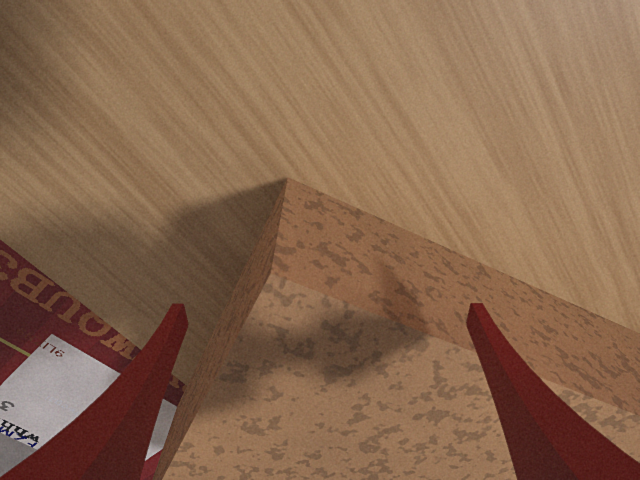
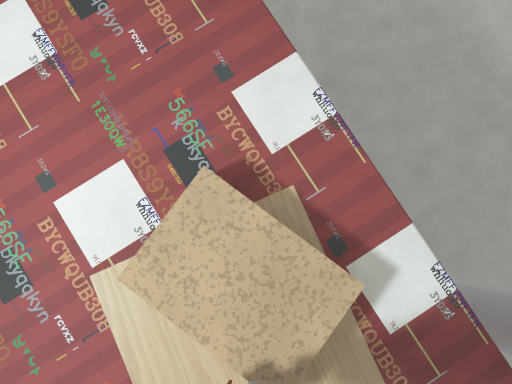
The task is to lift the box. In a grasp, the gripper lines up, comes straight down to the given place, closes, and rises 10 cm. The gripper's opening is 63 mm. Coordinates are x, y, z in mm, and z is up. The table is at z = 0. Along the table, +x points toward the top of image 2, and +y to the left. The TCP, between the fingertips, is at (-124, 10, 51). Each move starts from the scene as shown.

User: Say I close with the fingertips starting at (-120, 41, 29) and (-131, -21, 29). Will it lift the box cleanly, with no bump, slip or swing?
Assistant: No.

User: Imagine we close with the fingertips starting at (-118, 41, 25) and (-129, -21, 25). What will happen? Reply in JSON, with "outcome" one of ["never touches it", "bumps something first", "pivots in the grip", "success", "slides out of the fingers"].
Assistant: {"outcome": "slides out of the fingers"}

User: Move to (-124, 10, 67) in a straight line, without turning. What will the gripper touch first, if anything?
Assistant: Nothing

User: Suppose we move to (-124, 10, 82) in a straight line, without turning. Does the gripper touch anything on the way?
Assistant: No.

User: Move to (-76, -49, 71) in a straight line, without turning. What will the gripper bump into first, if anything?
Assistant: Nothing
